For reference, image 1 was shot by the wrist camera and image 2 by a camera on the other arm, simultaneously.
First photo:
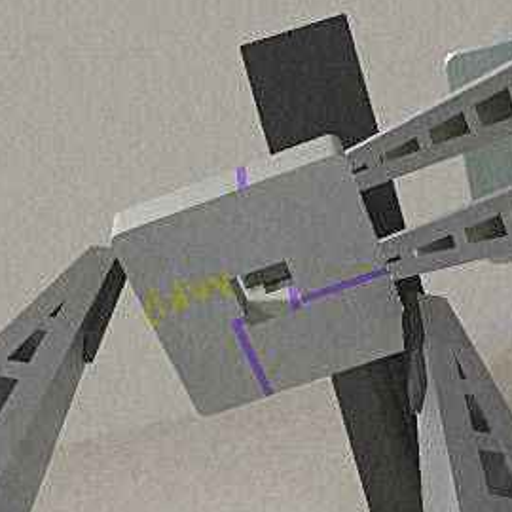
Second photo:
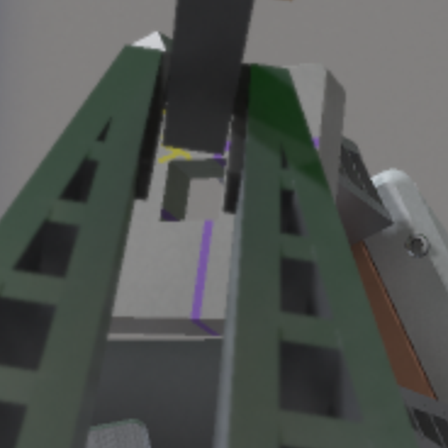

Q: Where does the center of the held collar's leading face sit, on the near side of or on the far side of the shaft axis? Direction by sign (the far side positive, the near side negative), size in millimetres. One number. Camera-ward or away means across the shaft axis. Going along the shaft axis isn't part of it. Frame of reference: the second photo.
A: -1.4
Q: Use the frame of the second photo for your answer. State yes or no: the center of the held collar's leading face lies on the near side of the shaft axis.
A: yes
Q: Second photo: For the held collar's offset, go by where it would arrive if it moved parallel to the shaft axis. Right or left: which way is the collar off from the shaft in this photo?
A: It's off to the right.
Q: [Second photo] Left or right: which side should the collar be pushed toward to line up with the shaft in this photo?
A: left
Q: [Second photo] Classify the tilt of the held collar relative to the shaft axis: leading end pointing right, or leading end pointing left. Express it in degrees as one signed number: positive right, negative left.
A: -28
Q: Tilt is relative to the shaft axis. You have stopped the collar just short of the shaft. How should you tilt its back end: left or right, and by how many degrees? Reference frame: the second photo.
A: Left, 28°
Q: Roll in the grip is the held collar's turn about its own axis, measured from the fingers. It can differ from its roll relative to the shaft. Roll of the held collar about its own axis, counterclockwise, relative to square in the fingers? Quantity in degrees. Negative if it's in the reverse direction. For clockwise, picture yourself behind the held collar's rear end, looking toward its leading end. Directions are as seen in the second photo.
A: 28
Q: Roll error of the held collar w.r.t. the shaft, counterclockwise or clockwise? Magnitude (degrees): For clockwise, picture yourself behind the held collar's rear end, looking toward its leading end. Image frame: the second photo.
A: 1° counterclockwise
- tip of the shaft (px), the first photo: [259, 261]
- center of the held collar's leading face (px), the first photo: [263, 269]
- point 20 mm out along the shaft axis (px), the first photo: [252, 268]
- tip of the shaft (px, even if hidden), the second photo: [196, 125]
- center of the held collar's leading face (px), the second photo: [193, 189]
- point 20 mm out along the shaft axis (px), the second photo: [187, 189]
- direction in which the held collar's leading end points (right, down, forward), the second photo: [-0.44, -0.48, -0.76]
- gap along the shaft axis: 16.5 mm
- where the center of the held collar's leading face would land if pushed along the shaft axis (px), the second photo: [201, 136]
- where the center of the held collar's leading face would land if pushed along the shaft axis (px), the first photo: [268, 262]
